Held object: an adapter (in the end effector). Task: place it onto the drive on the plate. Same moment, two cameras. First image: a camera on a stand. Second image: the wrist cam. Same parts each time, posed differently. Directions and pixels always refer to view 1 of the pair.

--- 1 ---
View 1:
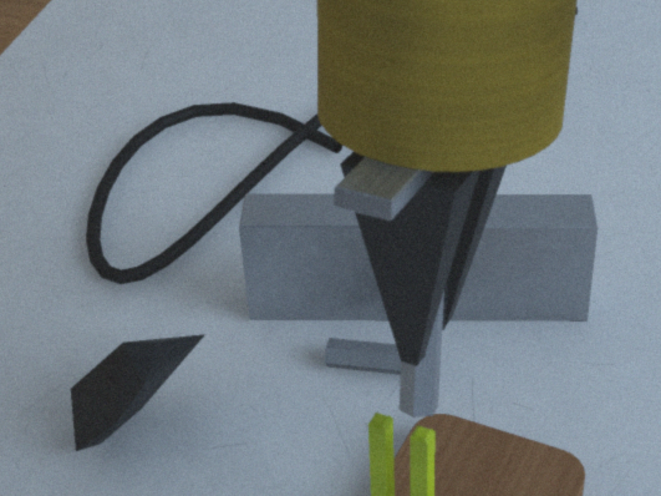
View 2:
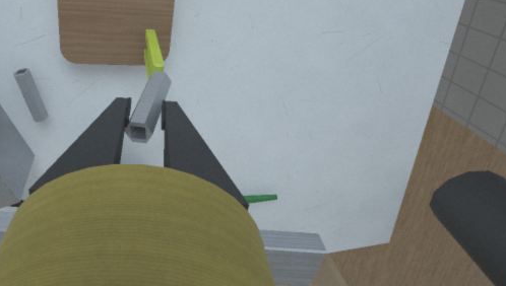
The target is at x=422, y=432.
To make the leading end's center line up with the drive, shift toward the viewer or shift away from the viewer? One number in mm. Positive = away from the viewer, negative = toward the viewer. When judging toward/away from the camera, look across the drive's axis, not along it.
0
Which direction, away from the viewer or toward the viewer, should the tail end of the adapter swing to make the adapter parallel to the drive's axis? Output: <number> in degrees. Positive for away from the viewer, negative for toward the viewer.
-19

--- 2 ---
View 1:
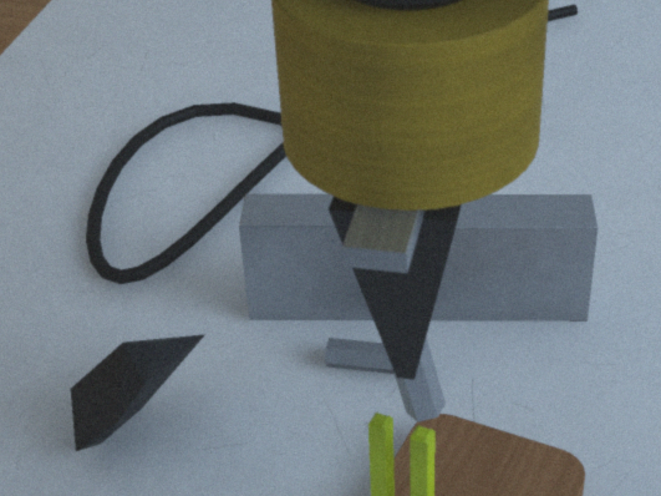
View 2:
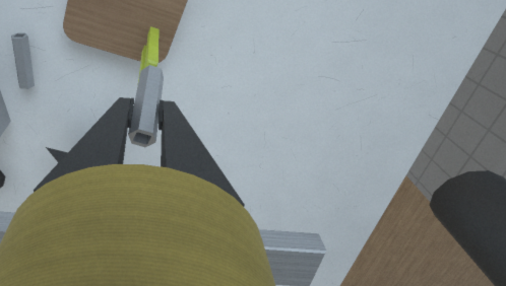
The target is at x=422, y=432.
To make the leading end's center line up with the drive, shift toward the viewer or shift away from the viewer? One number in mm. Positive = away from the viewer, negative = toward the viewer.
1
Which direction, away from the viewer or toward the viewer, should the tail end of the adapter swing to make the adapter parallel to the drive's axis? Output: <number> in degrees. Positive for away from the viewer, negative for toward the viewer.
-6

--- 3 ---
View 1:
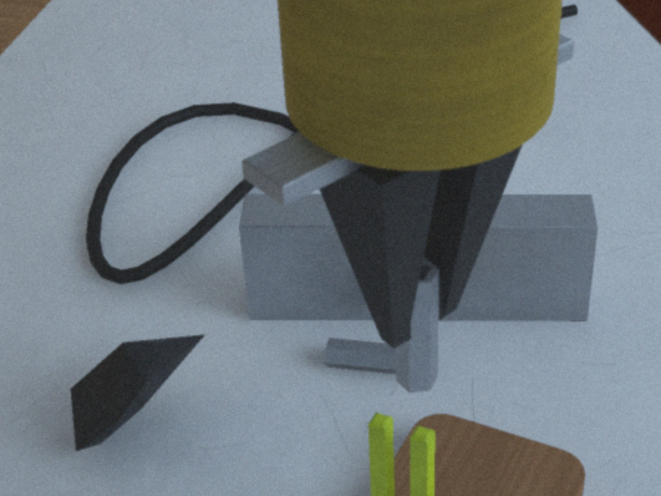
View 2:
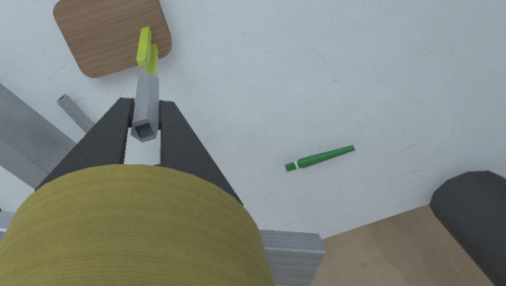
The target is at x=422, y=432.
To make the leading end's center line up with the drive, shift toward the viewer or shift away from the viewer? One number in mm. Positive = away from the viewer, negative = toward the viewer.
4
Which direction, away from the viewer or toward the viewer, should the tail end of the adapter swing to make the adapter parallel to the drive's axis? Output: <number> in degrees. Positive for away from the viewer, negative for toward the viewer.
0

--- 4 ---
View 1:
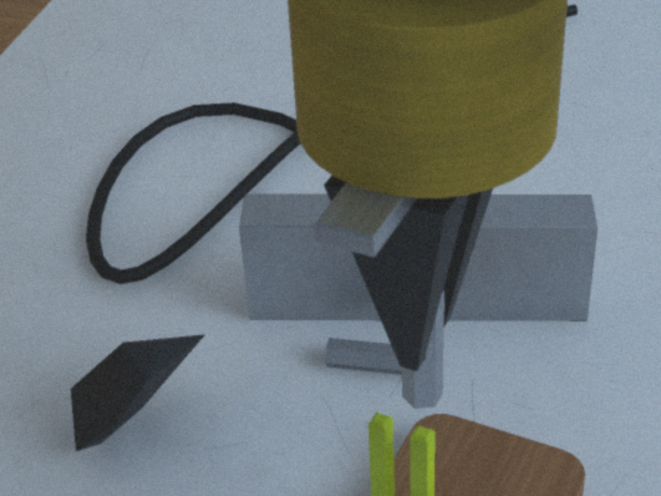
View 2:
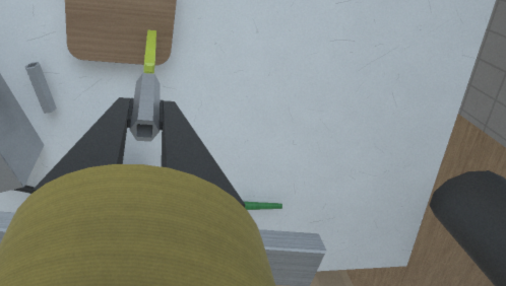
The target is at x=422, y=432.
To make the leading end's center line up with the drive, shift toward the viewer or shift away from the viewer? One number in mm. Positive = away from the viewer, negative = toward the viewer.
0
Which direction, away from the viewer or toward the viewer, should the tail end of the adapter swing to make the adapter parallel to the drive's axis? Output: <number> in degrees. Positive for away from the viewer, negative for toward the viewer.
0

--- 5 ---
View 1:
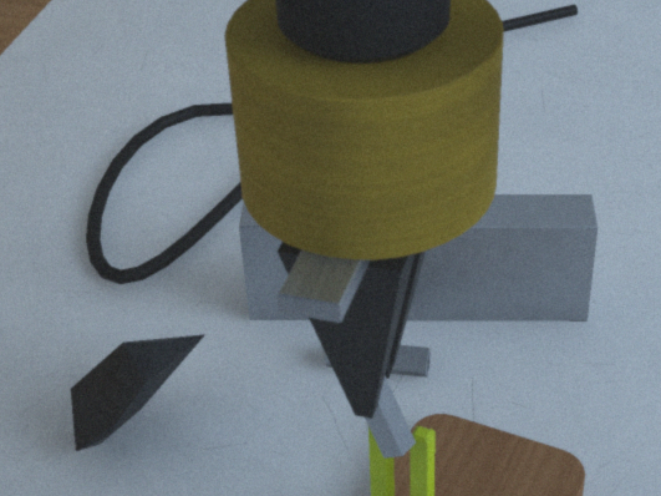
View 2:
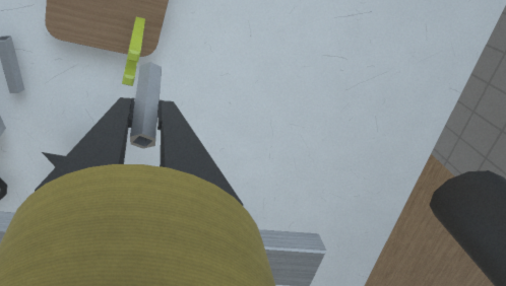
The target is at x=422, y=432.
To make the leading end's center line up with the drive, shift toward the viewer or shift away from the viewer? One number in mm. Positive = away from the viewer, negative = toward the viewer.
8
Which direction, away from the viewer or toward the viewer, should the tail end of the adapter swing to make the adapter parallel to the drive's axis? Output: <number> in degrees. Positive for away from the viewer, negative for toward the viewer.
-8
